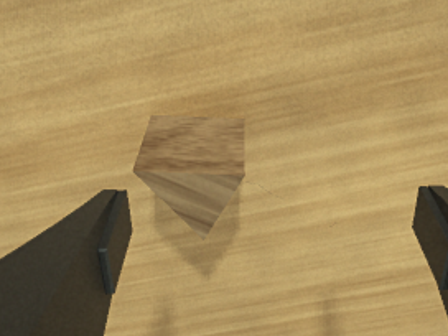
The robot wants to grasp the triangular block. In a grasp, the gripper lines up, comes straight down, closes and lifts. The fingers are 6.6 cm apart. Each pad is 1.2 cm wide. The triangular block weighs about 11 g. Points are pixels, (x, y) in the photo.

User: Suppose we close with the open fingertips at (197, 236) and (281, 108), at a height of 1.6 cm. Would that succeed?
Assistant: Yes
